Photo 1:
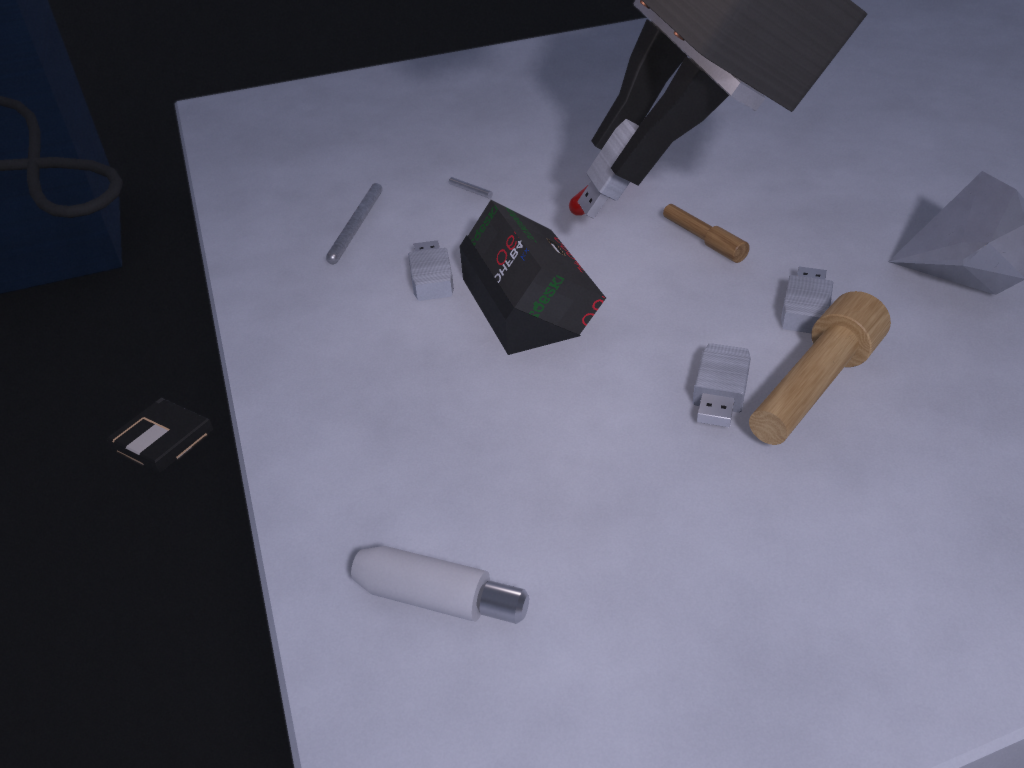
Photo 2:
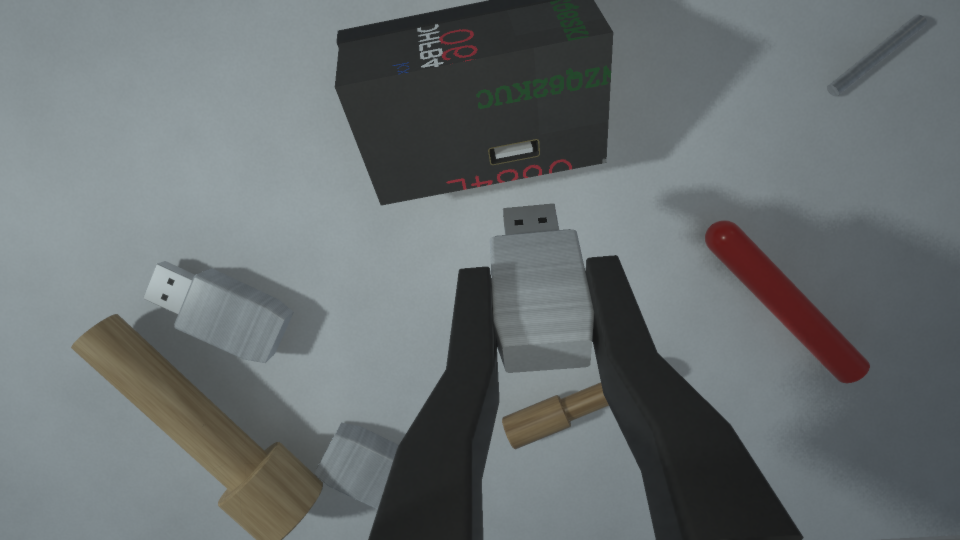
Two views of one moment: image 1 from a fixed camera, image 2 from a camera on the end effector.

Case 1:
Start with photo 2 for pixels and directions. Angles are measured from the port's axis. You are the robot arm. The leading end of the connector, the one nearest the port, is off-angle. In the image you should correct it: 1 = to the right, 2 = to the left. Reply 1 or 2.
2

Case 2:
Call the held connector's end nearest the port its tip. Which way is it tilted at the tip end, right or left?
right

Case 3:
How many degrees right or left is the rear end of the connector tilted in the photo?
5° left.

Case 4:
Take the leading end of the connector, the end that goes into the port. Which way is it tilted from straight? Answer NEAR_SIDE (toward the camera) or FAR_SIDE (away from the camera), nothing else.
FAR_SIDE

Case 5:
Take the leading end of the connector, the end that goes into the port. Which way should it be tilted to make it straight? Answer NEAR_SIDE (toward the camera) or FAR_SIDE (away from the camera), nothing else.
NEAR_SIDE

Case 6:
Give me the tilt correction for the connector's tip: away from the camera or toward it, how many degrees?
Toward the camera, 4°

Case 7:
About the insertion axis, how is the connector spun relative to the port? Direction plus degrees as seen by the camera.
CW 2°

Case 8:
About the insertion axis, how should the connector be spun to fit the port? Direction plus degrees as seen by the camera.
CCW 2°

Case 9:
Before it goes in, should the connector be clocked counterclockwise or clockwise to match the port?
counterclockwise

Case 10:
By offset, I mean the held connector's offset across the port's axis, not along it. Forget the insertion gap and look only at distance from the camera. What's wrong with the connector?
Too far from the camera.
